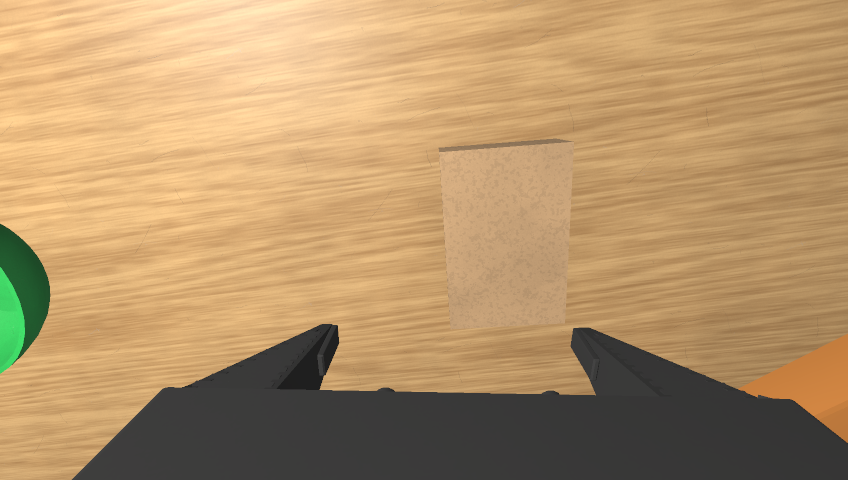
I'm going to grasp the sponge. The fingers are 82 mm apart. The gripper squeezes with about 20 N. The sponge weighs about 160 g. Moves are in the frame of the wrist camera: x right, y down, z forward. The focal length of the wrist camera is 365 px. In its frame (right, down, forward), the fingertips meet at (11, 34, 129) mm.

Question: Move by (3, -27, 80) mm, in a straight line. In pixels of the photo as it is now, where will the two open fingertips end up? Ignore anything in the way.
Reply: (375, 251) and (519, 252)

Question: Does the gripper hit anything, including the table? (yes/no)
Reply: yes
